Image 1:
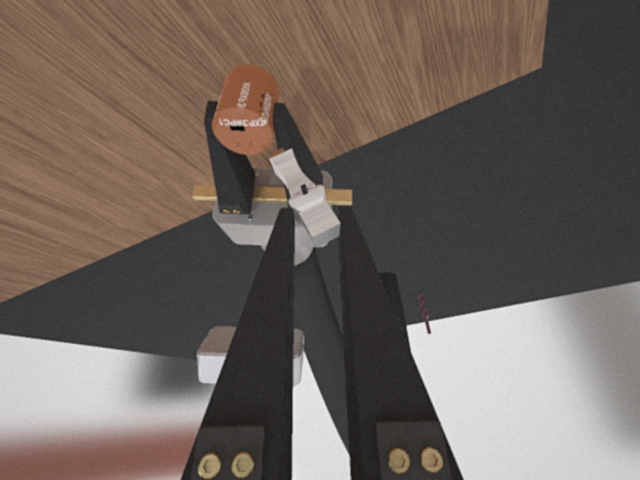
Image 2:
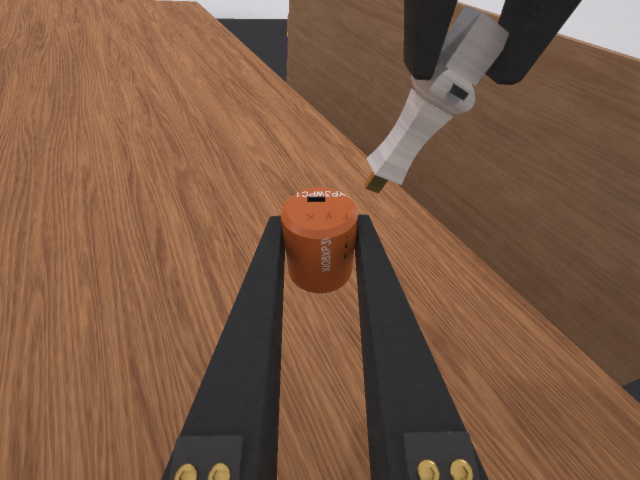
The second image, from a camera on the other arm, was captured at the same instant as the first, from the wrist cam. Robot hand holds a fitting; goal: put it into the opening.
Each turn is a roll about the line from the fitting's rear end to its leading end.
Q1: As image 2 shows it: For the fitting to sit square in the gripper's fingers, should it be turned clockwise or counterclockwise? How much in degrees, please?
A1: clockwise, 9.9°
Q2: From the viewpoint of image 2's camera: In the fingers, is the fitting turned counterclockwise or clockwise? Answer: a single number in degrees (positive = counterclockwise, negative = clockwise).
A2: 9.9
